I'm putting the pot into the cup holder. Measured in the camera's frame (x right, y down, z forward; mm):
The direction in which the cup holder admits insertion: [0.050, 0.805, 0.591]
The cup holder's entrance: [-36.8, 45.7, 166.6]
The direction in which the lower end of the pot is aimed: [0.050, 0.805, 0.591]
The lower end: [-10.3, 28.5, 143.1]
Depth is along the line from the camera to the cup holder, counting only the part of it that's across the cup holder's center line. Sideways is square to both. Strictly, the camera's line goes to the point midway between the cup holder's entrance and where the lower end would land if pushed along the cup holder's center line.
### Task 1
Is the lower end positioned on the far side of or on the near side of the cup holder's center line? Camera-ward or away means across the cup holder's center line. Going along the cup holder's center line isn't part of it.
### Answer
near side
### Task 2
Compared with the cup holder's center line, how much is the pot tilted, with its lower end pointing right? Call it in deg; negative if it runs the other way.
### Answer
0
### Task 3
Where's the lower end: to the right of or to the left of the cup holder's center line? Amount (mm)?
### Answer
24.4 mm right
